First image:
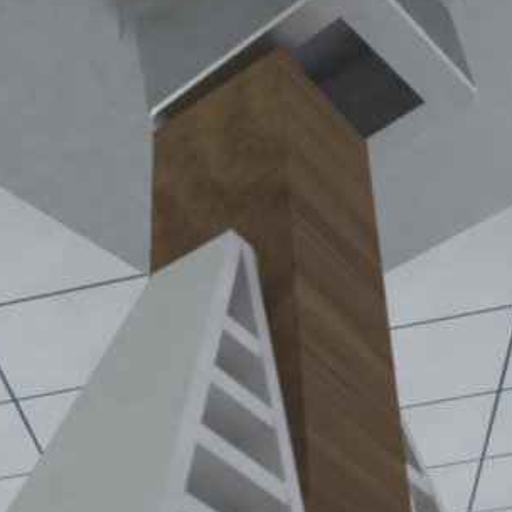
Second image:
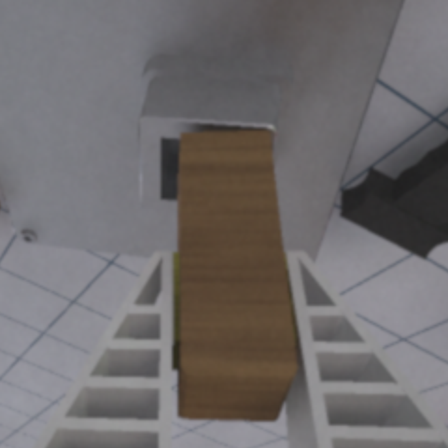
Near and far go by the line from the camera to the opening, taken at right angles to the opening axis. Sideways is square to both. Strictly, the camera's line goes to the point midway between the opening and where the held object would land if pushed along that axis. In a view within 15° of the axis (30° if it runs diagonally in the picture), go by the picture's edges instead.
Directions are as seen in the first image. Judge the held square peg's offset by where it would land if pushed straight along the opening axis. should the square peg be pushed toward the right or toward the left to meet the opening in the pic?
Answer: toward the right

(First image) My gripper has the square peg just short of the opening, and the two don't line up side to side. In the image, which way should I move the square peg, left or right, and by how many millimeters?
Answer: Right, 6.7 mm

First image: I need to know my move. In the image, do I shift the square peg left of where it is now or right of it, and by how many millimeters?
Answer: Right of it, 6.7 mm

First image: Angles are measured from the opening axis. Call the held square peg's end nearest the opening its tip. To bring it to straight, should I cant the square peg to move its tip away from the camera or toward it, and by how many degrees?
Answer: Tip toward the camera, 7.2°

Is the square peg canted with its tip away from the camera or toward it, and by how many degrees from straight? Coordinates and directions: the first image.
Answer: Tip away from the camera, 7.2°

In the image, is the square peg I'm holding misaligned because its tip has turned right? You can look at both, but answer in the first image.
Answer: Yes

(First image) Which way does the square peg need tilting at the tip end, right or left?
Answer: Left
